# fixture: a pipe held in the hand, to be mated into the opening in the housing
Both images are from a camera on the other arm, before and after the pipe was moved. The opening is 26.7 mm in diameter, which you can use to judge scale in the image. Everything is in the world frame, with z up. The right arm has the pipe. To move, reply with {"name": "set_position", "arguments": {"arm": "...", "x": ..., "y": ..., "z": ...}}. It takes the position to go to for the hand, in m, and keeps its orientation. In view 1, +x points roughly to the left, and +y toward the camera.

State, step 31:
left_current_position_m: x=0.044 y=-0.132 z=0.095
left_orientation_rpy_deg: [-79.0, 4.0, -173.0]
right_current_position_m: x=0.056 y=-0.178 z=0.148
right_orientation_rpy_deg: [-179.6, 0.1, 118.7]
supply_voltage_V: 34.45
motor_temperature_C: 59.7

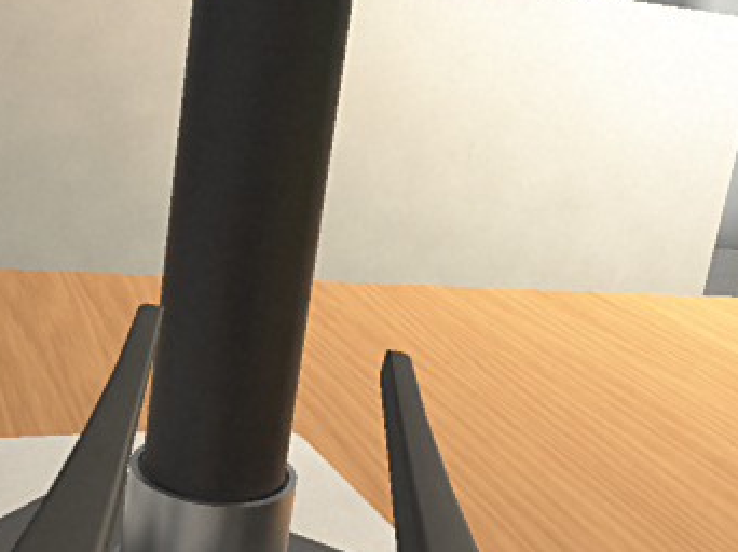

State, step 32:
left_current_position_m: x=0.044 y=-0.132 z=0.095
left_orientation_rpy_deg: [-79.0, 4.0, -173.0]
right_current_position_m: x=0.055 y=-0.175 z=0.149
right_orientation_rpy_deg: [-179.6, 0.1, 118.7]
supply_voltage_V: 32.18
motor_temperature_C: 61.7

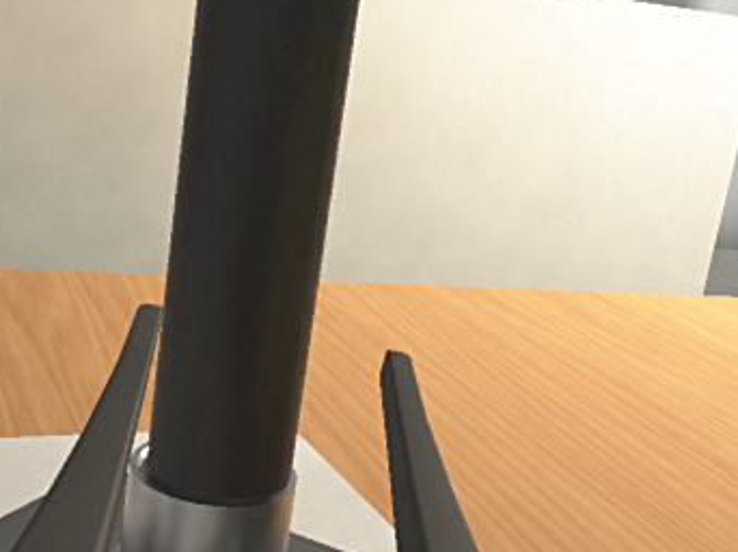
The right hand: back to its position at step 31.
{"name": "set_position", "arguments": {"arm": "right", "x": 0.056, "y": -0.178, "z": 0.148}}
